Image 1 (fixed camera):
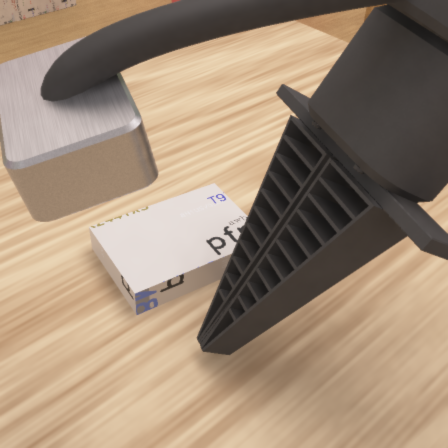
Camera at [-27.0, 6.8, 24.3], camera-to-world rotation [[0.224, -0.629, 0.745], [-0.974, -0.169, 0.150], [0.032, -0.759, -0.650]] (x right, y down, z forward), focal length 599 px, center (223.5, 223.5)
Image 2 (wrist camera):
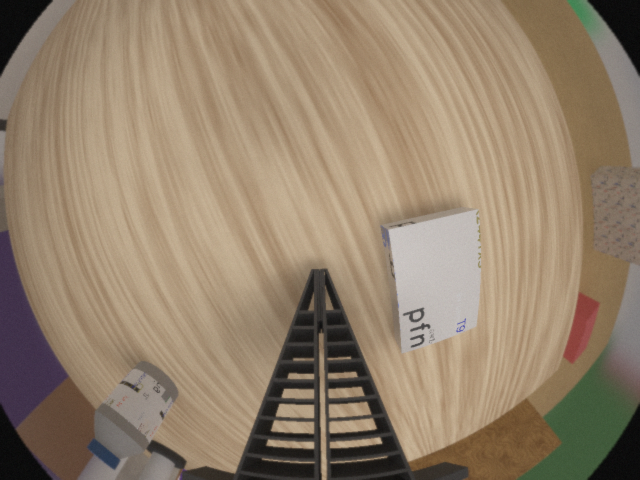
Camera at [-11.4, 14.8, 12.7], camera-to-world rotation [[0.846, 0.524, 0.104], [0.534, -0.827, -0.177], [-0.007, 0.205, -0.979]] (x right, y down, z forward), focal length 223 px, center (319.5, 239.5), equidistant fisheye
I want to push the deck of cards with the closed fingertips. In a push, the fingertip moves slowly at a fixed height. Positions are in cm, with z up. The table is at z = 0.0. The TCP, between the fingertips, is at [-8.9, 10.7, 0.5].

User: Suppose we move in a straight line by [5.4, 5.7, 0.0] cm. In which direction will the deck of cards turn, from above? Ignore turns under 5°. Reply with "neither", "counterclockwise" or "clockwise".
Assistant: clockwise

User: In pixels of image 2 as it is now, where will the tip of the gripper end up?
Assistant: [442, 245]
